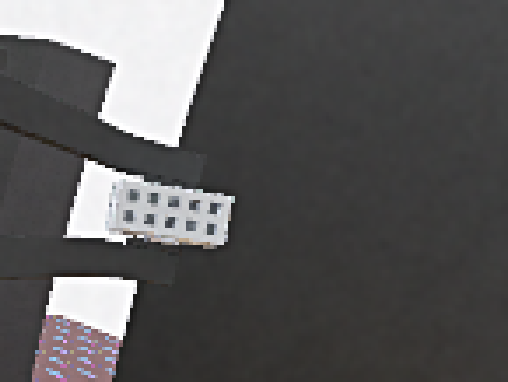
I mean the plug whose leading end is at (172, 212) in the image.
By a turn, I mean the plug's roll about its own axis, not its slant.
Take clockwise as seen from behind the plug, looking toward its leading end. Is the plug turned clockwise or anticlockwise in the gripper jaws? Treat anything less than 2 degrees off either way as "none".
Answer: Clockwise

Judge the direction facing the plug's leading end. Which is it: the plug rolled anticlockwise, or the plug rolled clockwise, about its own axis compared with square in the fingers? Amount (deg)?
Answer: Anticlockwise, 5 degrees

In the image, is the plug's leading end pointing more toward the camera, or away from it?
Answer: Toward

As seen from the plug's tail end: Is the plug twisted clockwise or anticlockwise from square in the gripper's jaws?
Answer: Clockwise
